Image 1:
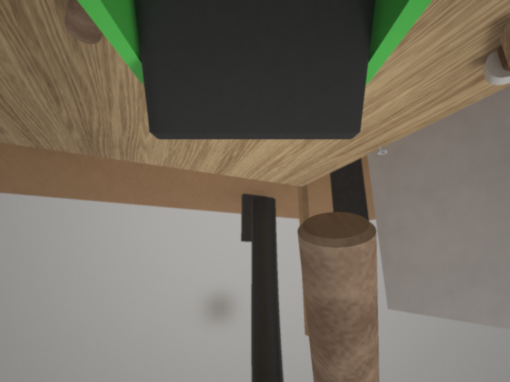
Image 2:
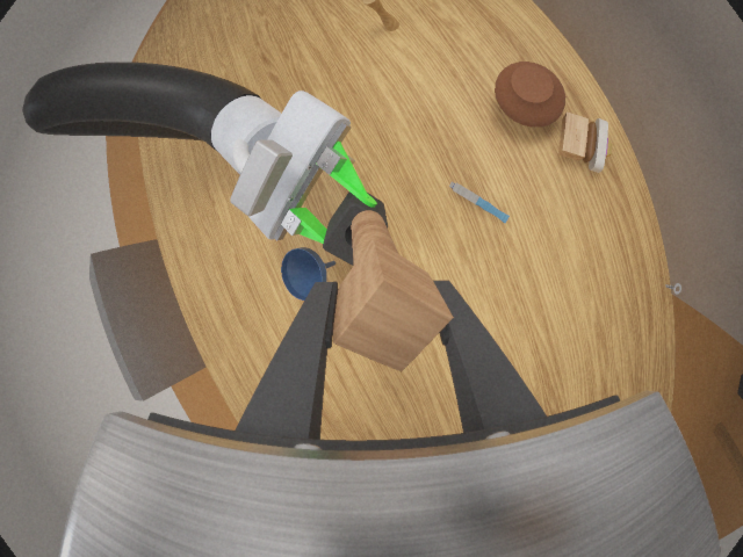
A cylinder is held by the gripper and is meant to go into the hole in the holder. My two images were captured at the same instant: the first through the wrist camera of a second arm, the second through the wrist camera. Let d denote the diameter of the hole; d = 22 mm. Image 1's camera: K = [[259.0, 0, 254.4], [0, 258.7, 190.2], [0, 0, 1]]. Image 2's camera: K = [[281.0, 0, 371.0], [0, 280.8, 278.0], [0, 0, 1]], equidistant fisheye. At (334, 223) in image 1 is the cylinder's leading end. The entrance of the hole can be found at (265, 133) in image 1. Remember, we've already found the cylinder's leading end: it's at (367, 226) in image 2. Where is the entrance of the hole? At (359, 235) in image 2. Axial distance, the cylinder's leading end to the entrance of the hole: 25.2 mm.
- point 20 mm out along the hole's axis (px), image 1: (264, 200)
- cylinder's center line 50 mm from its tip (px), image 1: (343, 359)
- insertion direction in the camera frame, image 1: [0.00, -0.96, -0.29]
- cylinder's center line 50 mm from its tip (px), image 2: (375, 256)
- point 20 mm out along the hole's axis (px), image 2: (358, 248)
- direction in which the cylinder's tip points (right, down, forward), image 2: [-0.09, -0.47, 0.88]
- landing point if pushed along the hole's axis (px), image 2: (367, 211)
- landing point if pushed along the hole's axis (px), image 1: (343, 134)

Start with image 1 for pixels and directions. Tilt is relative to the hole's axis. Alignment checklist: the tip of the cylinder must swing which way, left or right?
right

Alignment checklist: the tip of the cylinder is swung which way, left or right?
left

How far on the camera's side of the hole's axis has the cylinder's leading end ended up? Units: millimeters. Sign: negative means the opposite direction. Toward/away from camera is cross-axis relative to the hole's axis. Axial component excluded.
2.1

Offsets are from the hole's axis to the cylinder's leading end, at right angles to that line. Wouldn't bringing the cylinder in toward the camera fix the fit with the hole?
No
